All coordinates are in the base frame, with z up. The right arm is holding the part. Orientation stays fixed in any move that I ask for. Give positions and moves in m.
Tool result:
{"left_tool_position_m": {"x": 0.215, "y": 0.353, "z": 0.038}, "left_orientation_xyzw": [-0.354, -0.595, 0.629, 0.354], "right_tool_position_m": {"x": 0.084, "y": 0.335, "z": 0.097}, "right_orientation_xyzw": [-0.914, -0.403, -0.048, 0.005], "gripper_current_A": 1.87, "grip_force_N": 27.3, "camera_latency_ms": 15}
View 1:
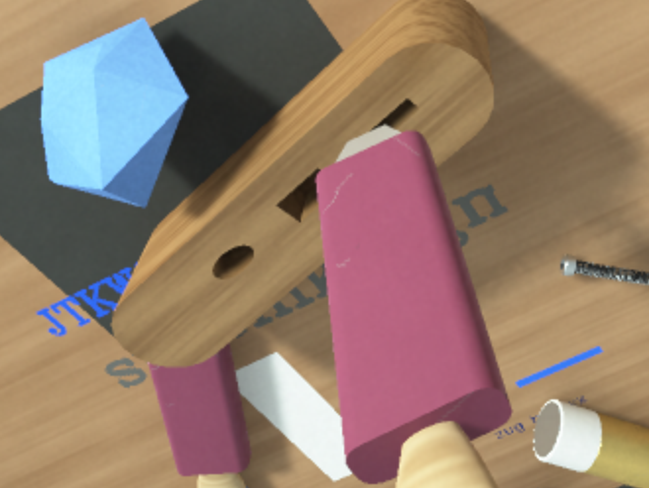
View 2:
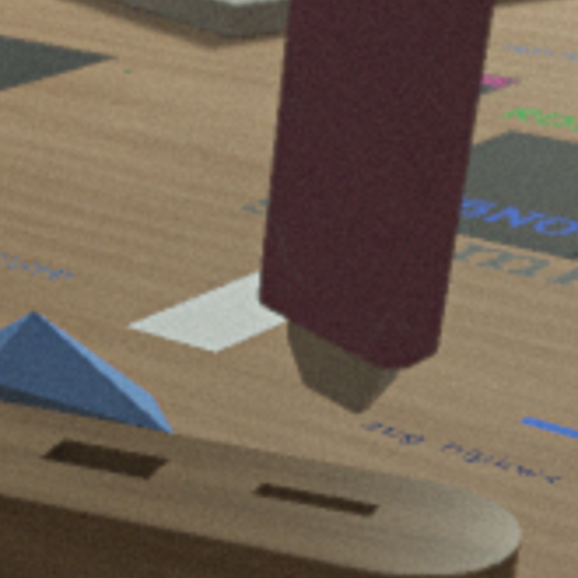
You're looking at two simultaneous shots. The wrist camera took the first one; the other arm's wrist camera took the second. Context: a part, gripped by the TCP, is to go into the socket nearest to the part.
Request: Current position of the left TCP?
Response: {"x": 0.215, "y": 0.353, "z": 0.038}

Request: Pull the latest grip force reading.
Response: 27.3 N

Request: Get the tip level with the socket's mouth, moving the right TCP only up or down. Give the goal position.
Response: {"x": 0.084, "y": 0.335, "z": 0.089}
